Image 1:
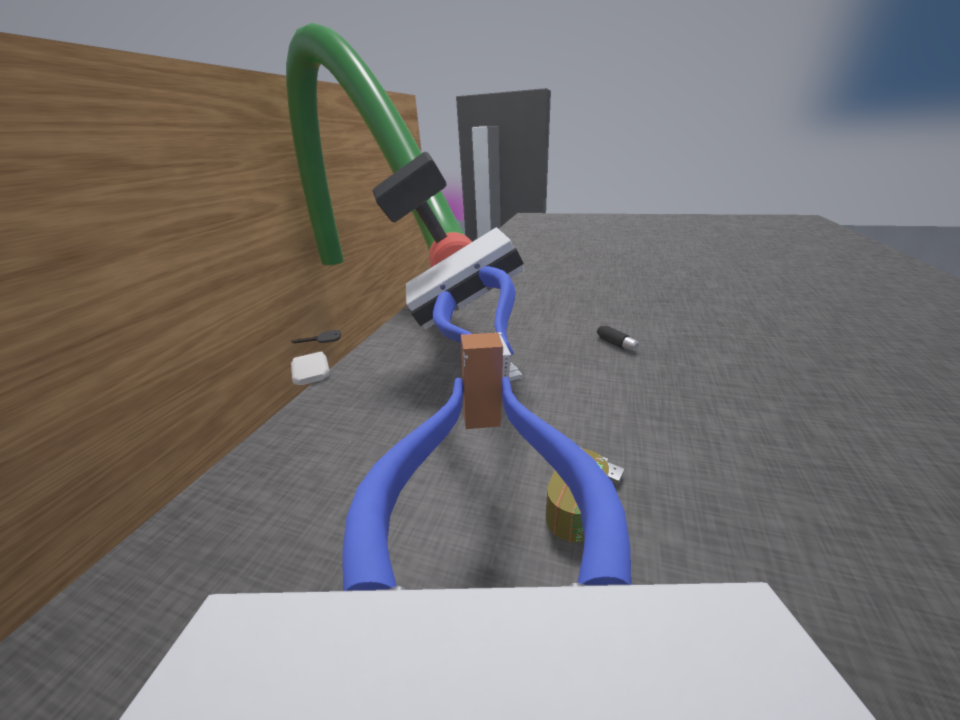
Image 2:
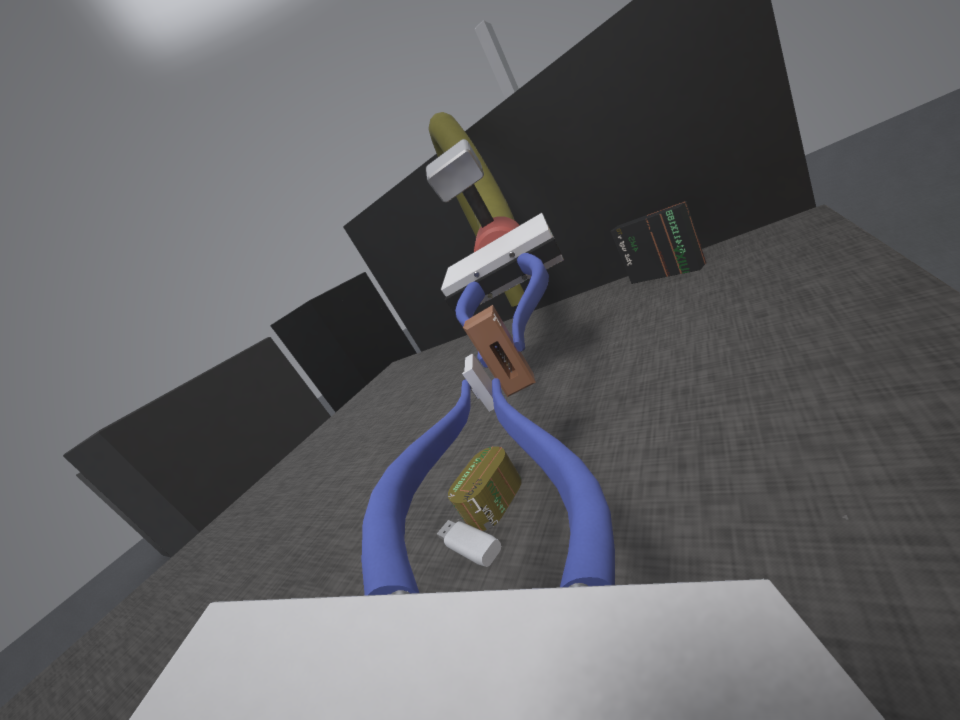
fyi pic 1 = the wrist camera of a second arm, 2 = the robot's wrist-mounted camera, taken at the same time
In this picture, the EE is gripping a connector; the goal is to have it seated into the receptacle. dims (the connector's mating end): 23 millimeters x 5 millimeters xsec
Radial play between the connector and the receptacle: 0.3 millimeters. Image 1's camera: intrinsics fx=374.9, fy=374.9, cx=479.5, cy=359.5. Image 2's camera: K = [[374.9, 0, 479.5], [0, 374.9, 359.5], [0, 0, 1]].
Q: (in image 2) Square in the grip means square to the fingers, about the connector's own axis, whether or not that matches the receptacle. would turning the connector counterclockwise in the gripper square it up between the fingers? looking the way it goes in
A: no
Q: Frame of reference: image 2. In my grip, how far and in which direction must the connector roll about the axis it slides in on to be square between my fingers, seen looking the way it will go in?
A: 30° clockwise
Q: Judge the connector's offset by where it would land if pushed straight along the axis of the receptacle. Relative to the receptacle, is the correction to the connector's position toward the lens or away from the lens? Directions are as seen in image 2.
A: Toward the lens
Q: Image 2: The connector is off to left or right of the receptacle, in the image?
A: Left
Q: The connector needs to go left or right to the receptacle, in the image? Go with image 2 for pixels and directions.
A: Right
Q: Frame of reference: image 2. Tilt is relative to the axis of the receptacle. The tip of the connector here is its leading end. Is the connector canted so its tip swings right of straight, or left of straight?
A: Left
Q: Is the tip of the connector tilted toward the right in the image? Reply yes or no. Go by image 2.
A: no
